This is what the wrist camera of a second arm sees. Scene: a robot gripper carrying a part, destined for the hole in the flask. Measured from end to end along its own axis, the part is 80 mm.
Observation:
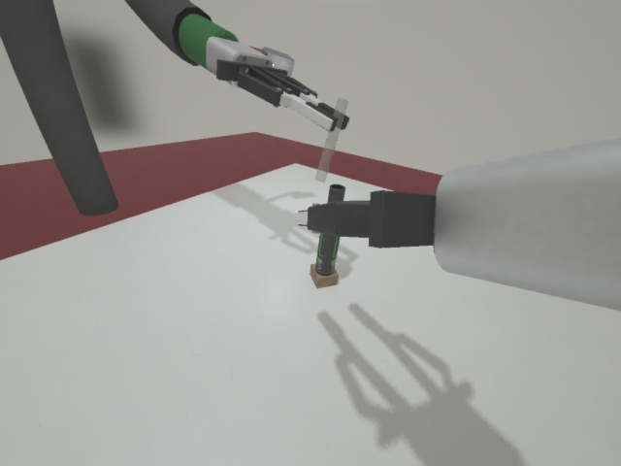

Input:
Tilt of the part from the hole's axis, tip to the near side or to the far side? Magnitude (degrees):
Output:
near side, 18 deg
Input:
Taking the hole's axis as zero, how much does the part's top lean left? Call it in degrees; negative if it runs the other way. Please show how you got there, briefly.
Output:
Tip at (319, 181)
50 mm back along its center line: (334, 132)
If it were straight, that would be at (325, 130)
The difference has a component of 8.1 px right
At about 1.03 px/mm, that's 8.1 / 1.03 = 7.9 mm
Its top leans asin(7.9 / 50) = 9° that way, so its tip points left
Answer: -9
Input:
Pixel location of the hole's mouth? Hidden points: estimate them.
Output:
(337, 186)
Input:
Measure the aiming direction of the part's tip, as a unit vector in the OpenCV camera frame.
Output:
[-0.27, 0.93, 0.25]
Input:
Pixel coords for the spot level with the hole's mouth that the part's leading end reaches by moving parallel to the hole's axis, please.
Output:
(318, 189)
